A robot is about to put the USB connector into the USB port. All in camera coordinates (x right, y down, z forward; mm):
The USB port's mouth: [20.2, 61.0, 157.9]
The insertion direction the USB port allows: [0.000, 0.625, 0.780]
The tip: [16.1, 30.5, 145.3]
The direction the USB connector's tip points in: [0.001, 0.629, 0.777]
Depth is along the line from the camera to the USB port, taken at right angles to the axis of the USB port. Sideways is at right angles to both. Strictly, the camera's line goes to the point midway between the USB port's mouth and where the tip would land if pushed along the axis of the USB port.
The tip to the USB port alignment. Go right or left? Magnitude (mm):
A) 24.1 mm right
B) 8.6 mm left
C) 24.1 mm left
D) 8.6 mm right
D
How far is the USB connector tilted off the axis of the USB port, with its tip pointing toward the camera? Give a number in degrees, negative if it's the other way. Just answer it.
0.2
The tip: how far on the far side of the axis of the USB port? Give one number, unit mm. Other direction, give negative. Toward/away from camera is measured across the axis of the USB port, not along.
14.1
